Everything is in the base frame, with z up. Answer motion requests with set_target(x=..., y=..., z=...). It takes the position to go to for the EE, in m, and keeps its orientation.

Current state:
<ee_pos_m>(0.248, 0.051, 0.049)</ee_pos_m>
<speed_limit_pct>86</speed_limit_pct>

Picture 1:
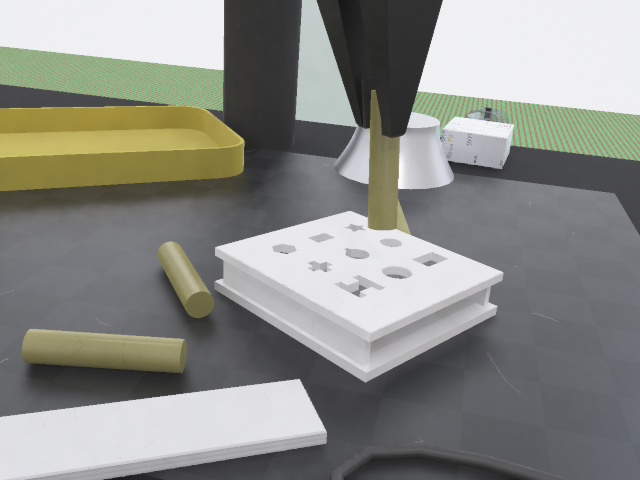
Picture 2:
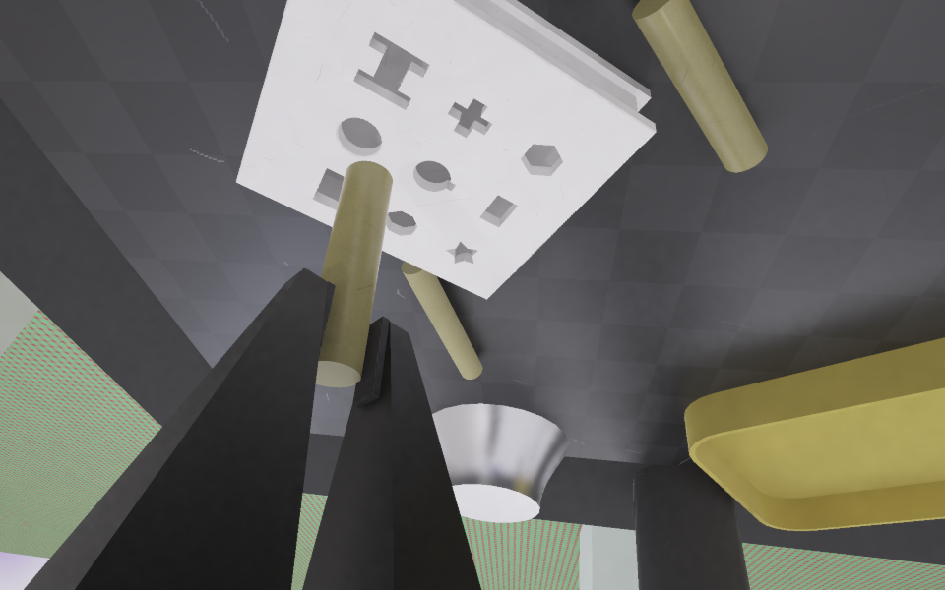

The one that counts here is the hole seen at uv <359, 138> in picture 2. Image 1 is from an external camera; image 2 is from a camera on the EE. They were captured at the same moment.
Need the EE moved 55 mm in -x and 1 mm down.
set_target(x=0.193, y=0.051, z=0.048)
